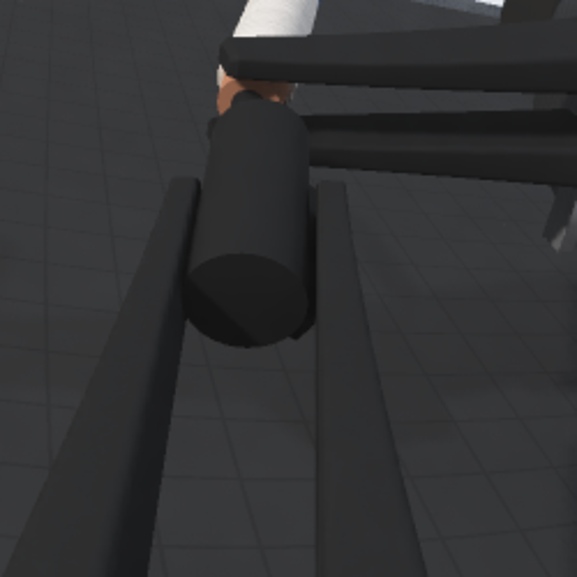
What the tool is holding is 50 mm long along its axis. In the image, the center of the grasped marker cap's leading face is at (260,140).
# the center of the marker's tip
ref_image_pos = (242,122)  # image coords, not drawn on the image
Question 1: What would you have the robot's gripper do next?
Swing the grasped marker cap's rear end 5.4 deg left, pivoting on its leading end. Move the grasped marker cap 5 mm left and 1 mm closer to the camera. Then guide it straight on.
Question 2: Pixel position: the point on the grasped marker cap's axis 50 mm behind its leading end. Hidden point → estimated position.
(244,301)
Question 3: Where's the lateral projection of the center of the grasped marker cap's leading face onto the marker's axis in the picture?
(239,131)
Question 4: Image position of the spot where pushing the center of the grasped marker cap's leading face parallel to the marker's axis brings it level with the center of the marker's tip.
(263,131)
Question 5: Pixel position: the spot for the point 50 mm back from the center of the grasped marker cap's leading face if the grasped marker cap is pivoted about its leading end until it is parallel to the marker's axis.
(213,299)
